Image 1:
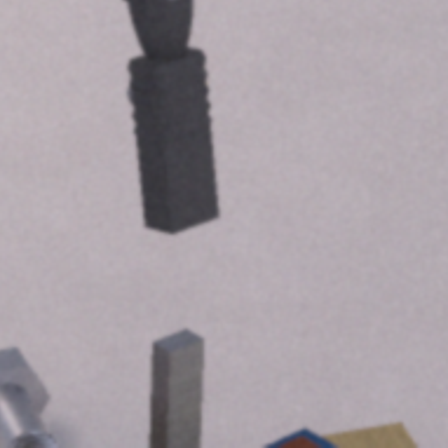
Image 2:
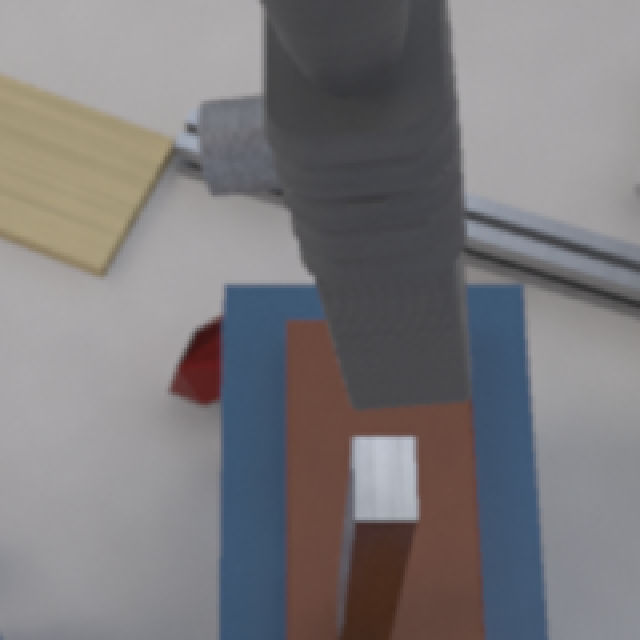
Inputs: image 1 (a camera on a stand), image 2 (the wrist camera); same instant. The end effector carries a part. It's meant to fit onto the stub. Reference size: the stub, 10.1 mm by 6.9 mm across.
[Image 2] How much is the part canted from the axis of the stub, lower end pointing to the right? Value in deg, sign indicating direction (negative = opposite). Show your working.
Lower end at (408, 338)
30 mm back along its center line: (370, 137)
If it were straight, that would be at (442, 129)
The difference has a component of 69.2 px to the left
At about 13.71 px/mm, that's 69.2 / 13.71 = 5.0 mm
Its top leans asin(5.0 / 30) = 10° that way, so its lower end points to the right
So: +10
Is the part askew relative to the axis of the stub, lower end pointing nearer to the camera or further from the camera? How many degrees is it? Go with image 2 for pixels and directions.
Further, 2°
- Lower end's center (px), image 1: (182, 222)
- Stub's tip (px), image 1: (178, 340)
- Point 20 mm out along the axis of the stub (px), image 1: (180, 264)
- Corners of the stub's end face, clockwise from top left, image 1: (152, 342), (186, 328), (204, 338), (170, 352)
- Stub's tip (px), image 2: (385, 478)
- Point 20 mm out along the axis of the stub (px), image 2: (398, 393)
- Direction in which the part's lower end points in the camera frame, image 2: [0.17, 0.35, 0.92]
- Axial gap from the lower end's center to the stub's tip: 30.9 mm
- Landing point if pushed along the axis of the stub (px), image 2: (385, 479)
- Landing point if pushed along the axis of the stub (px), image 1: (178, 340)
